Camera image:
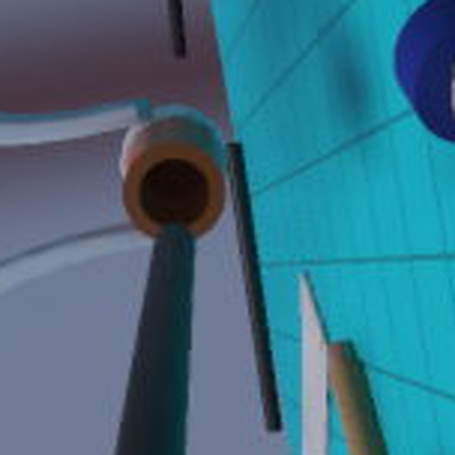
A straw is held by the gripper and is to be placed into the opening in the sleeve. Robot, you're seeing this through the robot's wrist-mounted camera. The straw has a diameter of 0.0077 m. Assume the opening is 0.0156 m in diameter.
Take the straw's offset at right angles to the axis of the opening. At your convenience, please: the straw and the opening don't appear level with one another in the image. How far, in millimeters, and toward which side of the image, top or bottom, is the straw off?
Toward the top, 1.7 mm

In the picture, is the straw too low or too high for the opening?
It's too high in the picture.

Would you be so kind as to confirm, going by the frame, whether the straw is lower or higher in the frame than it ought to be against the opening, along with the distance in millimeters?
Higher, 1.7 mm

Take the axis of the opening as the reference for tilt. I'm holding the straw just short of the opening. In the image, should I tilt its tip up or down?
Up

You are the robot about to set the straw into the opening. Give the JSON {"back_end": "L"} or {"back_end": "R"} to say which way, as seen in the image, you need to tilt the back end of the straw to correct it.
{"back_end": "R"}

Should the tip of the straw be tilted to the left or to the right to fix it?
The tip should be tilted to the left.
